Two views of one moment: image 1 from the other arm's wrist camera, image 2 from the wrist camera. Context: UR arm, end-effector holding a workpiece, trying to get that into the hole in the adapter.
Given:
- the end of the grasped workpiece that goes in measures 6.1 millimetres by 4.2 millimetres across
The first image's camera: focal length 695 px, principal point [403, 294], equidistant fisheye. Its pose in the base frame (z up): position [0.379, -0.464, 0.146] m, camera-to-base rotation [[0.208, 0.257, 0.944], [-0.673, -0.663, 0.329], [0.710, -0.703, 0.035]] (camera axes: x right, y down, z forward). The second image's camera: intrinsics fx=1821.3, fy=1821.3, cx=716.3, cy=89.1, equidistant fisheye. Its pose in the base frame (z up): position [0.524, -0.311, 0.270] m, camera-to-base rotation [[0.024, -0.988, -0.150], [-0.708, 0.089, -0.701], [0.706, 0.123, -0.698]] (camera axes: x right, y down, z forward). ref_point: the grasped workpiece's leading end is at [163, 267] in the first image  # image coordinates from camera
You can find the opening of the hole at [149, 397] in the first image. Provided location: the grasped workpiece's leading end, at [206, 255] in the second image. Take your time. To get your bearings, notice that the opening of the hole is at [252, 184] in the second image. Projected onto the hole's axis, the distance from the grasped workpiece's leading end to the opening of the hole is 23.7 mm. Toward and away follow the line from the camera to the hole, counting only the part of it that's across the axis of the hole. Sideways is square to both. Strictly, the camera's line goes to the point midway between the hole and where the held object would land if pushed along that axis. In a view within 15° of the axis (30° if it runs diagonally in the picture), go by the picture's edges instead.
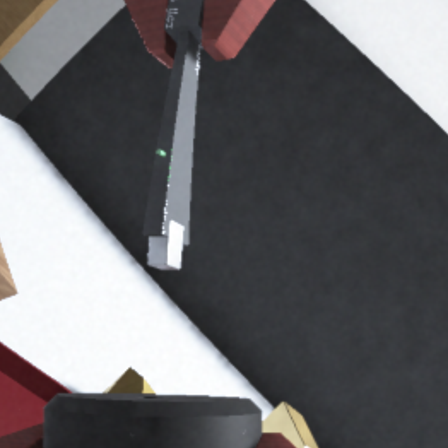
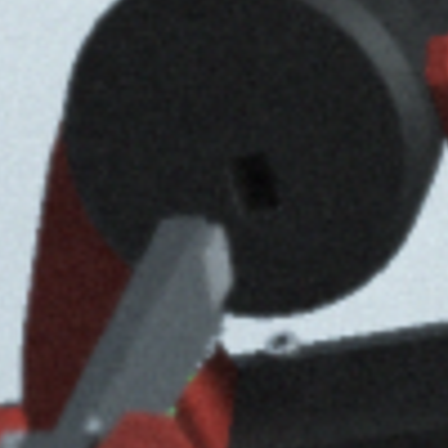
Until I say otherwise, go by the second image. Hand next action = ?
Turn the workpiece 6.6° counterclockwise, as seen from its back end. Shift the workpiece 1.5 mm left and 1.7 mm down in the image. Then push it straight in.
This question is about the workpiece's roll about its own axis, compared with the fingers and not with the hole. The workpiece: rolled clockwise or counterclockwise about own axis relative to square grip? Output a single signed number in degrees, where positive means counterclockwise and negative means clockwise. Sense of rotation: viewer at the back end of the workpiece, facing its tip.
4.3
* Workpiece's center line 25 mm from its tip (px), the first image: [177, 136]
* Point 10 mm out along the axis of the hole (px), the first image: [149, 341]
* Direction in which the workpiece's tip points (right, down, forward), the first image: [-0.03, 0.99, -0.12]
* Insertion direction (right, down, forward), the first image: [0.00, 0.99, -0.11]
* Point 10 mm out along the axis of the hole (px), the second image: [229, 218]
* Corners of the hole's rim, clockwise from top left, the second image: [225, 160], [265, 153], [280, 209], [240, 216]
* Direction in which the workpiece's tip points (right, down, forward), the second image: [-0.03, -0.29, 0.96]
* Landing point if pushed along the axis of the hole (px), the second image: [264, 170]
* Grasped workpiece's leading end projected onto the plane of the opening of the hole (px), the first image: [160, 397]
